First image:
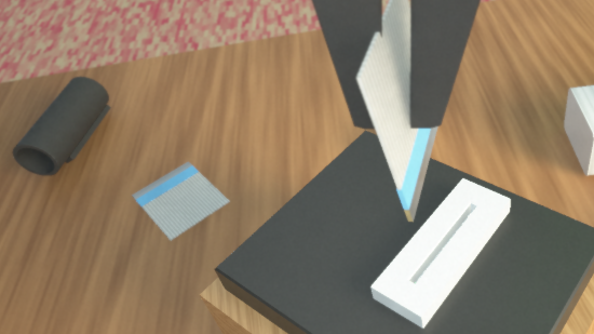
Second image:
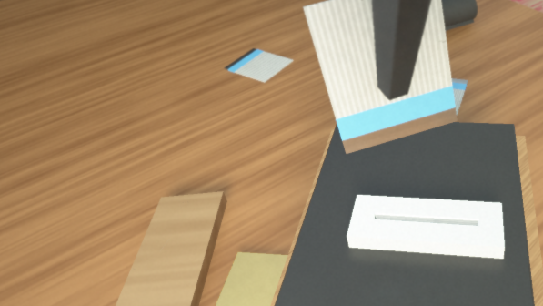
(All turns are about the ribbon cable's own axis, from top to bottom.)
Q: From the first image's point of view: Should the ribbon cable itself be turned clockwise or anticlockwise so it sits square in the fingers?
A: Anticlockwise
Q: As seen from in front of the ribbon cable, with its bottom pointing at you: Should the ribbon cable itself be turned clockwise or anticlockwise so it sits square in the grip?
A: Clockwise
